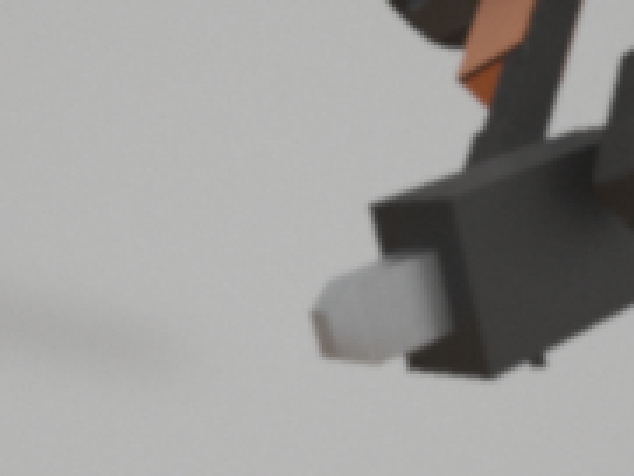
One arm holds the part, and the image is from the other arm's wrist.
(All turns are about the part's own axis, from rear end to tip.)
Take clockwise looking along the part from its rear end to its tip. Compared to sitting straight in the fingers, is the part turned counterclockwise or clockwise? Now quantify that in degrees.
counterclockwise, 15°
